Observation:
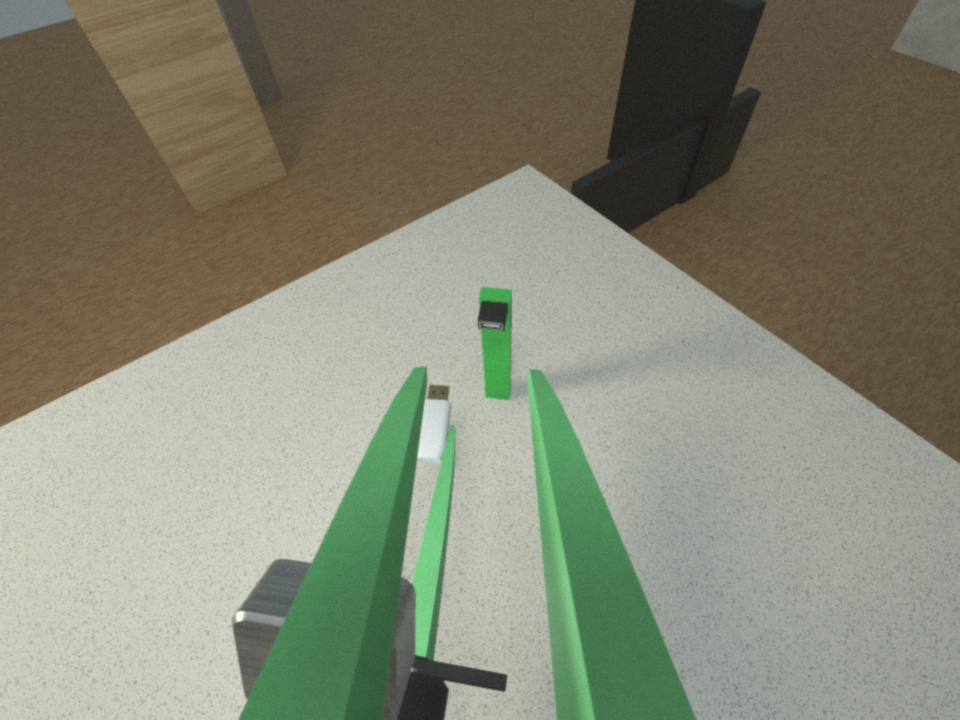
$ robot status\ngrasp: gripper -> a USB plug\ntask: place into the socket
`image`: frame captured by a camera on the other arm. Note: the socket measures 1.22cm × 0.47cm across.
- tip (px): (439, 386)
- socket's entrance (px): (491, 326)
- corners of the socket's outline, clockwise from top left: (480, 322), (501, 324), (501, 329), (480, 327)
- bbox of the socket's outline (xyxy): [480, 322, 501, 329]
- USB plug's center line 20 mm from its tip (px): (435, 415)
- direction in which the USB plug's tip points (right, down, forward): [0.07, -0.79, 0.60]
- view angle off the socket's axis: 51 degrees
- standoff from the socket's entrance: 30.9 mm
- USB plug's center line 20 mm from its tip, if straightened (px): (432, 415)
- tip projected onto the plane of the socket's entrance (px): (449, 346)
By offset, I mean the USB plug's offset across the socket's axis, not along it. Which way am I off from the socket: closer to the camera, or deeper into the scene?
Deeper into the scene.
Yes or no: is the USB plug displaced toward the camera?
No
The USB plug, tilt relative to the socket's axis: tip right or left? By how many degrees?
left, 5 degrees
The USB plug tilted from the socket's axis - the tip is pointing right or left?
left
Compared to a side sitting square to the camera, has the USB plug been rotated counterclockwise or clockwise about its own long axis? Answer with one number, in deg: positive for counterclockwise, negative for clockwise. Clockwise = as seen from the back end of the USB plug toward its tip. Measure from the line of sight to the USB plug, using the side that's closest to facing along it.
9
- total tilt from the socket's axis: 6 degrees
